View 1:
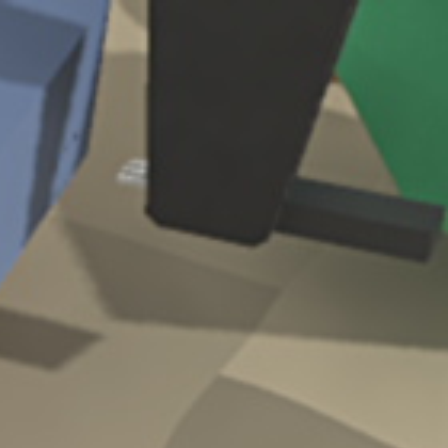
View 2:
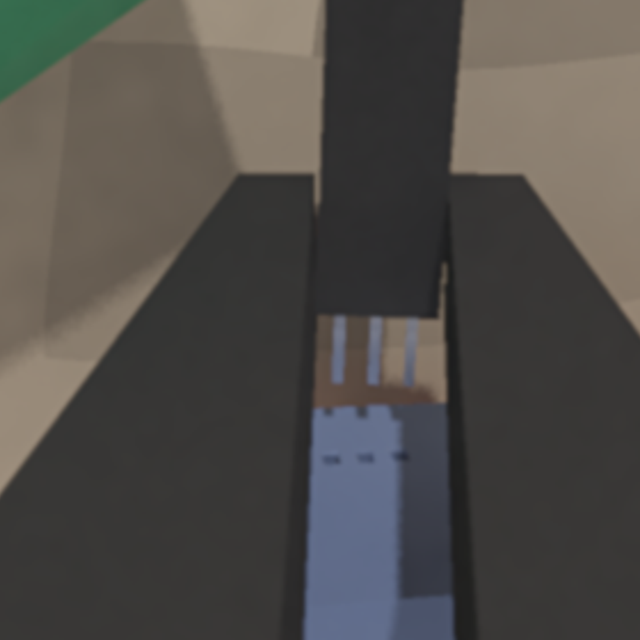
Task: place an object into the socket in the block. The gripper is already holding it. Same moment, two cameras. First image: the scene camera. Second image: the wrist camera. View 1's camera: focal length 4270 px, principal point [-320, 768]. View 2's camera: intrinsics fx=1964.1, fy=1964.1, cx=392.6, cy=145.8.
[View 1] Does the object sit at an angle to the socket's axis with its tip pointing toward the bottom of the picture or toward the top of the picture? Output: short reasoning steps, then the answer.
Tip at [122, 170]
30 mm back along its center line: [399, 227]
If it were straight, that would be at [391, 251]
The difference has a component of 25.1 px toward the top of the picture
At about 9.65 px/mm, that's 25.1 / 9.65 = 2.6 mm
Its back end leans asin(2.6 / 30) = 5° that way, so its tip points toward the bottom of the picture
Final answer: down
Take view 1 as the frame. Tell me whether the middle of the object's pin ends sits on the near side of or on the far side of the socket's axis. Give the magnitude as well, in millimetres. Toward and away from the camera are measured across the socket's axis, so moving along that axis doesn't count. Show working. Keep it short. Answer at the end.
View 1: tip at [122, 170], socket at [67, 149]
View 2: tip at [372, 380], socket at [365, 456]
Let g be the gap along the axis, d the offset away from view 1's camera, and s the offset downward in view 1
s ≈ 0.5 mm
In view 1 it looks 6.4 mm out along the axis: 0.97 g + 0.22 d = 6.4
In view 2 it looks -0.3 mm across the axis (right is positive): -0.96 d + 0.27 s = -0.3
Solving: g = 6.5 mm, d = 0.5 mm
Final answer: far side, 0.5 mm
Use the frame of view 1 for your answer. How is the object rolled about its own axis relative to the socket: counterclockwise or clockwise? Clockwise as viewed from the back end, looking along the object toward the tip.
clockwise
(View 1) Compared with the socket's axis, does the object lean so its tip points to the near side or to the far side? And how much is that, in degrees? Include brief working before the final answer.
If it were straight, the object would be seen about 78° from end-on
It's seen about 81° from end-on
Its back end leans 81 - 78 = 3° to the far side, so its tip points to the near side
Final answer: near side, 3 deg
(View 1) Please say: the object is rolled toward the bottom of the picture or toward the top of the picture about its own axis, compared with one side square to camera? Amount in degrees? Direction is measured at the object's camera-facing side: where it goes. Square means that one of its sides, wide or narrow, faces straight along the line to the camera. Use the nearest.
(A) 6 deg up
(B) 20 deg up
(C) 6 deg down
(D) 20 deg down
D
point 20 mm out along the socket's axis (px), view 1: [243, 202]
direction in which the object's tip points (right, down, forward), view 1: [-0.95, -0.23, 0.22]
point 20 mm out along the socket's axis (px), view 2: [401, 226]
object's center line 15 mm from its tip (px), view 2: [382, 210]
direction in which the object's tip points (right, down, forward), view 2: [-0.05, 0.83, 0.55]
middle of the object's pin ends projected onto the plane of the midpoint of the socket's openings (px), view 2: [361, 450]
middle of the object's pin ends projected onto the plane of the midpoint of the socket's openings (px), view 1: [66, 154]
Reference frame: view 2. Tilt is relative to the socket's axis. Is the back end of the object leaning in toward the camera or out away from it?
toward
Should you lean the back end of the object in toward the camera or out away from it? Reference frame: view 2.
away
